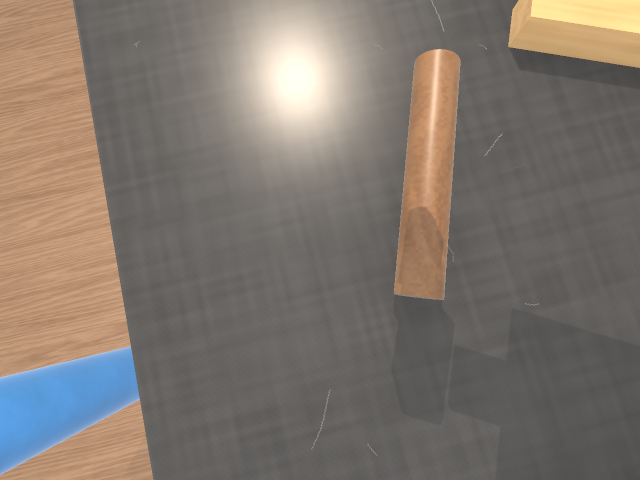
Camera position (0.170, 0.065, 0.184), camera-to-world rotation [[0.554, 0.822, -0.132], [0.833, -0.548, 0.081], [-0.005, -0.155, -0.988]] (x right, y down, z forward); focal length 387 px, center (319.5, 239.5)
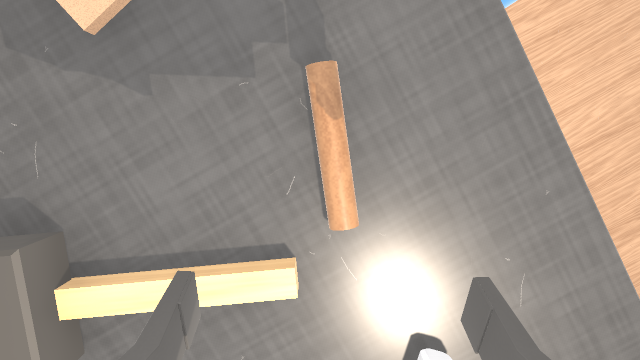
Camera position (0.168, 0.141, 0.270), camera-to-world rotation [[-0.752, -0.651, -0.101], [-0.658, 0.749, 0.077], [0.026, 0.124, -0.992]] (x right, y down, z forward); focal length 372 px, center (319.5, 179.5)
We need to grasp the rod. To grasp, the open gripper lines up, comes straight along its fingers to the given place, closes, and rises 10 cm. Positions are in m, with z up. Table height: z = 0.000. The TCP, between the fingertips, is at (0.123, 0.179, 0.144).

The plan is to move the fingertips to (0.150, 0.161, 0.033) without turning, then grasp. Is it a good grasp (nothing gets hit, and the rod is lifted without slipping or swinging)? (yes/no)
no

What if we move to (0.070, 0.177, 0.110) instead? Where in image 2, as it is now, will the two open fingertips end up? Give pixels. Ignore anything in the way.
(315, 331) and (522, 334)

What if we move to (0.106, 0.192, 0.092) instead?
(240, 288) and (430, 292)

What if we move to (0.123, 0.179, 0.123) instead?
(212, 272) and (445, 277)

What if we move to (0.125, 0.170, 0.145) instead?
(209, 272) and (481, 277)

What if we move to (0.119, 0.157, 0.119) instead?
(257, 236) and (484, 242)

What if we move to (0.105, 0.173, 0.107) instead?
(262, 273) and (471, 277)

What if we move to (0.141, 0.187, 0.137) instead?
(153, 272) and (411, 277)
